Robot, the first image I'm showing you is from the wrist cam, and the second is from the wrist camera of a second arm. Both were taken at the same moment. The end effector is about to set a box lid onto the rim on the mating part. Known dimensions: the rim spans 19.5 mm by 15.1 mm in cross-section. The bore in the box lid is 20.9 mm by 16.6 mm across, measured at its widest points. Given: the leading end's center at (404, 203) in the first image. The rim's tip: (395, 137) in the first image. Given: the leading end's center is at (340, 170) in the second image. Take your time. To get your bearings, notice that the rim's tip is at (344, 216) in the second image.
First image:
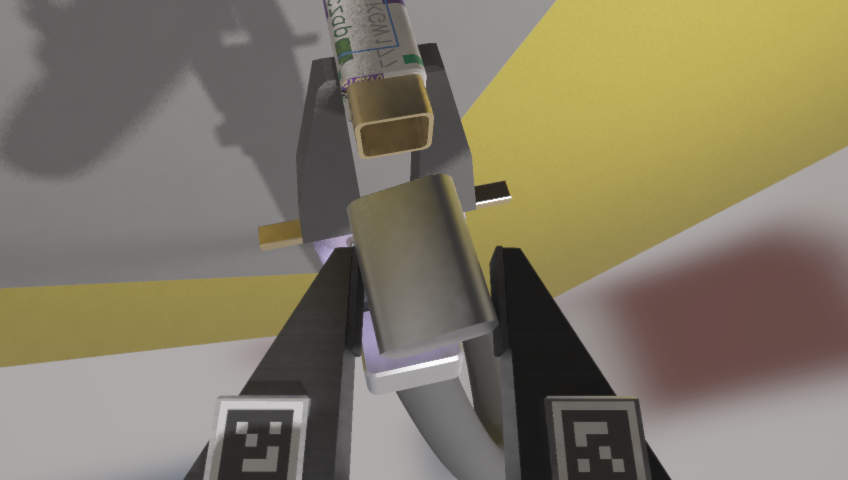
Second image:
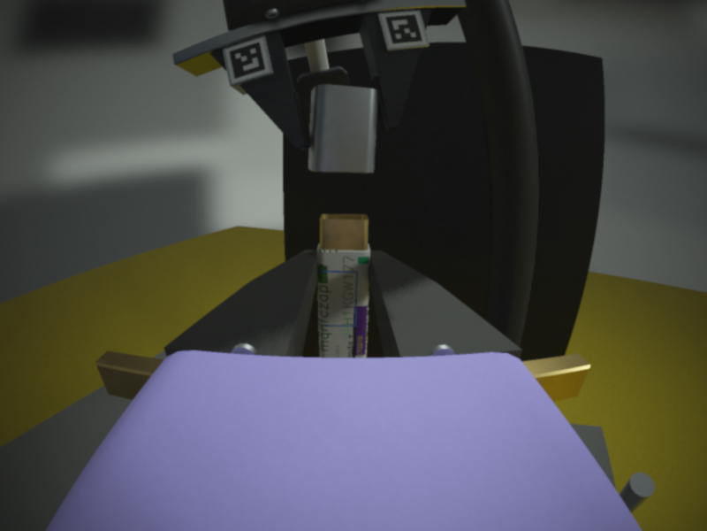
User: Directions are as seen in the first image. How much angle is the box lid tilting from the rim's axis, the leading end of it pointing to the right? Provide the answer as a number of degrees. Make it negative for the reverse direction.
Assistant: -1

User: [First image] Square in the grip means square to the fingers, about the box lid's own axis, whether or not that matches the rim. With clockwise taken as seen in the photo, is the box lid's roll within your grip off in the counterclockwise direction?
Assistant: Yes

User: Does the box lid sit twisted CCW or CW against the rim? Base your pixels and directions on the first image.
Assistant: It sits twisted 13° CCW.

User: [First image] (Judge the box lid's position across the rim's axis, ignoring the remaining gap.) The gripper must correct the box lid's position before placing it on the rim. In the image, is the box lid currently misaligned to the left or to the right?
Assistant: To the left

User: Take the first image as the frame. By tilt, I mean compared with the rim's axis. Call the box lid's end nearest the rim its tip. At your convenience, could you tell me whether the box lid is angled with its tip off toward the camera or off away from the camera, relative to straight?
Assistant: Toward

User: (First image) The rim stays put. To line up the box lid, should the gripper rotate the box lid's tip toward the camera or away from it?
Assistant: Rotate the tip 3° away from the camera.
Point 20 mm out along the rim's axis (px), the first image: (412, 205)
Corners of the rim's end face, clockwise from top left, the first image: (354, 124), (434, 111), (431, 148), (359, 160)
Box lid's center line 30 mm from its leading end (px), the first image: (438, 327)
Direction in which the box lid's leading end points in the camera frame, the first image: [-0.26, -0.90, 0.34]
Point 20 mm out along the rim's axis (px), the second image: (344, 168)
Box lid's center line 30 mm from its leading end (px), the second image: (343, 98)
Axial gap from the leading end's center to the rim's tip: 18.9 mm
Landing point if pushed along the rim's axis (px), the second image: (339, 216)
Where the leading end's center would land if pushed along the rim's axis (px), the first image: (388, 138)
